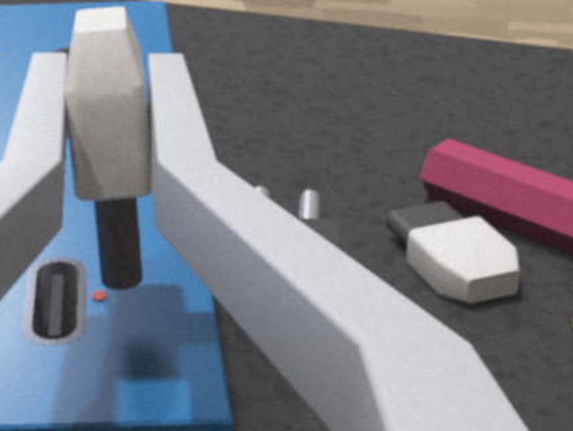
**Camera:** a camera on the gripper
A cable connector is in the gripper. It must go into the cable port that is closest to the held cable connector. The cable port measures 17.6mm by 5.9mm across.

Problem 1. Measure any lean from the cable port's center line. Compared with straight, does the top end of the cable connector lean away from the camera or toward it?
away
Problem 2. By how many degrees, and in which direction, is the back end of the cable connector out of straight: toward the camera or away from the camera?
9°, away from the camera
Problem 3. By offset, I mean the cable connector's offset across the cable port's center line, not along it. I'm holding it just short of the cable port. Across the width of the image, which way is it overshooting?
To the right.
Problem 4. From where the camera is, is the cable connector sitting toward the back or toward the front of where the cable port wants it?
front
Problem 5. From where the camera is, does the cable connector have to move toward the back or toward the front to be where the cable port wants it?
back
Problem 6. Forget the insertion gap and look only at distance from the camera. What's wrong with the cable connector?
Too close to the camera.
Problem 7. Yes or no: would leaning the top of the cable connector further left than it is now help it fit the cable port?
no
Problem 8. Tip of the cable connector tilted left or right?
Right
